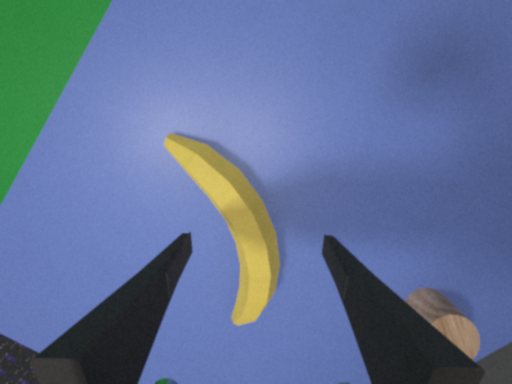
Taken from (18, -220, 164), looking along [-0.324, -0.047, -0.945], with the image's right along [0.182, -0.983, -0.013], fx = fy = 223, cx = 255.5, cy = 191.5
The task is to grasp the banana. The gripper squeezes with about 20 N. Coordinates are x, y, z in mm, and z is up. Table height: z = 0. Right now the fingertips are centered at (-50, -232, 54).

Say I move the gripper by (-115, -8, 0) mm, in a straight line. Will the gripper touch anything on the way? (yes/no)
no

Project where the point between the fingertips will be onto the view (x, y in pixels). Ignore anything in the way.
(238, 378)

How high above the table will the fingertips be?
54 mm
